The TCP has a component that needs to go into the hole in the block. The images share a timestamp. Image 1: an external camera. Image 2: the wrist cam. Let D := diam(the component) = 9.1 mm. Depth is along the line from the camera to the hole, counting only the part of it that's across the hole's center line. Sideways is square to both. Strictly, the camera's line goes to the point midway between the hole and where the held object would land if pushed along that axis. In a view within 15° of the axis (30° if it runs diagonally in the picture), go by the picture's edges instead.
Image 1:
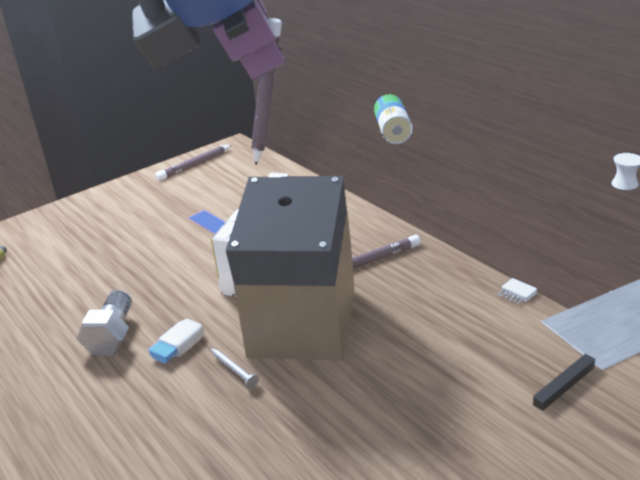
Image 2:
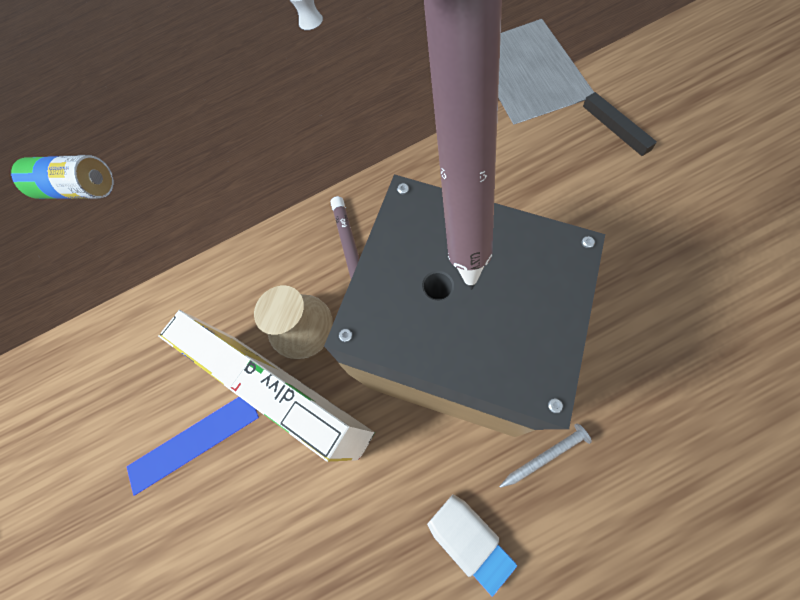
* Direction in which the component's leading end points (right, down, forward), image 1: [-0.16, 0.87, 0.46]
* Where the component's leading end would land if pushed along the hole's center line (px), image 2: [450, 328]
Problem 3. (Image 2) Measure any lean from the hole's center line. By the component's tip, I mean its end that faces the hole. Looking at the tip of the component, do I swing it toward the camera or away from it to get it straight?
Away
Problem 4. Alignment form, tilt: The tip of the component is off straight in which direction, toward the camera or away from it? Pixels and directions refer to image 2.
The tip is off straight by 13° toward the camera.
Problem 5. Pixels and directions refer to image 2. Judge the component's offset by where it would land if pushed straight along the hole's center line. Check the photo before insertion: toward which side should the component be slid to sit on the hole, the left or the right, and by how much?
The left, 9 mm
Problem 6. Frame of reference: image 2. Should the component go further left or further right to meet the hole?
left
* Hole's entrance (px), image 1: [285, 201]
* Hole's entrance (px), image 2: [438, 285]
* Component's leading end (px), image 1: [255, 164]
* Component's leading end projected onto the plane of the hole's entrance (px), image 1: [264, 209]
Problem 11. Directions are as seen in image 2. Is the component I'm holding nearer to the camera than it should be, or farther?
It's nearer than it should be.
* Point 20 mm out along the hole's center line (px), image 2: [444, 261]
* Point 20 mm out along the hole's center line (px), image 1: [281, 178]
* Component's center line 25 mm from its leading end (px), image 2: [468, 206]
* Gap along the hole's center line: 38 mm
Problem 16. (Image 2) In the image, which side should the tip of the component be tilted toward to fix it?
Left
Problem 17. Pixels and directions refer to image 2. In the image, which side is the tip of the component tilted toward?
Right
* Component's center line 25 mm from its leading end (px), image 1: [260, 129]
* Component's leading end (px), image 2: [471, 288]
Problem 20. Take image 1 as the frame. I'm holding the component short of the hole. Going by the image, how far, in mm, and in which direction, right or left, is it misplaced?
15 mm, left
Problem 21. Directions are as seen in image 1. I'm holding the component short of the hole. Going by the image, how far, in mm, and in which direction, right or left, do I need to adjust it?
15 mm, right
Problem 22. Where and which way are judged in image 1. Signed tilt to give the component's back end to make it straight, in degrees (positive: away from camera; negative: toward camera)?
-11°
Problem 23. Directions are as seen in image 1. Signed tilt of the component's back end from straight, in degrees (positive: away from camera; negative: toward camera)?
+11°
